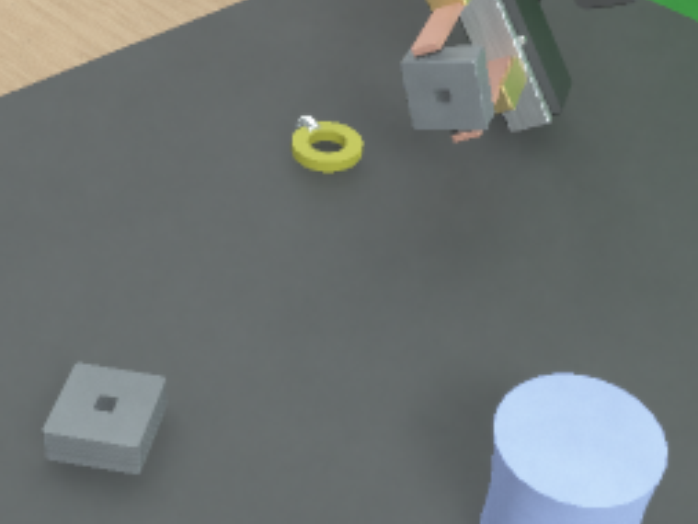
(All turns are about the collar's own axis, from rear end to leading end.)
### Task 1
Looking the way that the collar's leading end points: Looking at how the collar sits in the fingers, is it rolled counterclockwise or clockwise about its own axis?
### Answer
Counterclockwise

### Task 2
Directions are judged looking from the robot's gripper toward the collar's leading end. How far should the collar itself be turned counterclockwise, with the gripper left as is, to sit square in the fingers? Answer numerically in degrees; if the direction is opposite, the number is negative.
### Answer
-14
